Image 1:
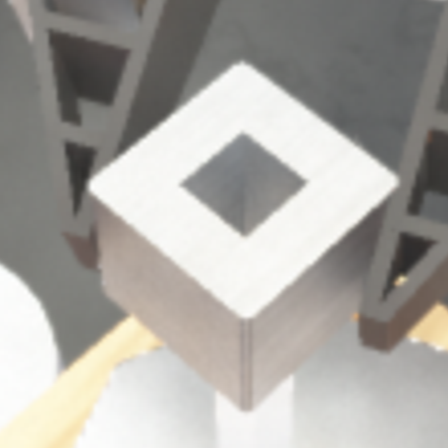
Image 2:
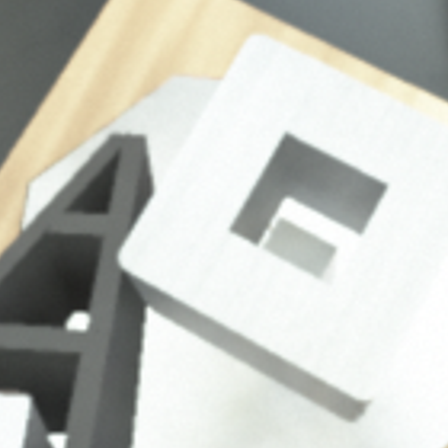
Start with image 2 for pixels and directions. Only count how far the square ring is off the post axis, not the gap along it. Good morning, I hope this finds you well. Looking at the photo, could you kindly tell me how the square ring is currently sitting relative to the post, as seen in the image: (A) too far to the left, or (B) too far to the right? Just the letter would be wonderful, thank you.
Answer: B
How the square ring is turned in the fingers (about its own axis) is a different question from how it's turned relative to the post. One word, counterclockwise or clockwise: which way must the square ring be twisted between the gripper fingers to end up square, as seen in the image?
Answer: counterclockwise
